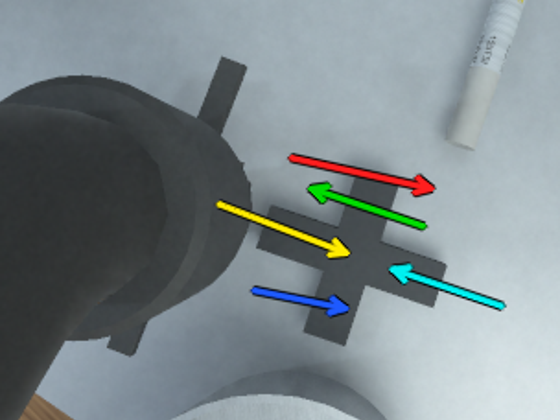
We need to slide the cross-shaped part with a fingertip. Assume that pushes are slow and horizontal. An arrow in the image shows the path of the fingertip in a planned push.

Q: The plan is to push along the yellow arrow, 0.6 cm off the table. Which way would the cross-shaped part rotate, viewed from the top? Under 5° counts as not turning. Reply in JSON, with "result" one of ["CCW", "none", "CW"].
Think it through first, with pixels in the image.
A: The push goes from [219, 204] to [346, 253].
In the image, it goes mostly right.
The center of mass is at [351, 255].
The push's line passes through the center of mass.
Pushing right, through the center of mass, slides it with almost no turn.
Answer: {"result": "none"}
